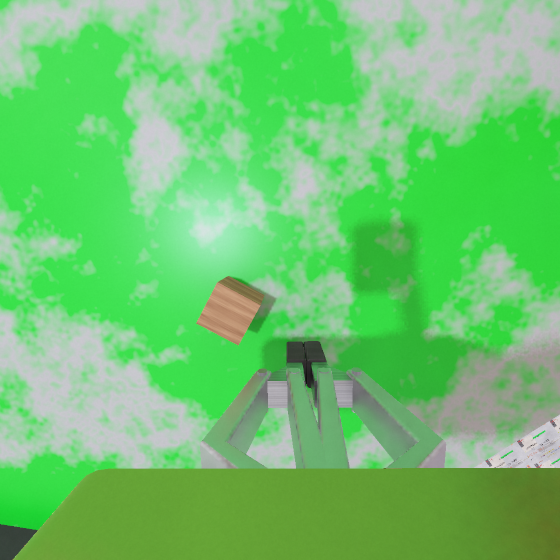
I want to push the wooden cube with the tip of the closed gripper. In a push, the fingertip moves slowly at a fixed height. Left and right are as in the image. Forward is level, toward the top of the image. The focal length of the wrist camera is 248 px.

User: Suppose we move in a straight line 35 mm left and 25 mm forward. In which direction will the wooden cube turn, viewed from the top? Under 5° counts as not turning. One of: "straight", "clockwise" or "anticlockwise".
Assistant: straight
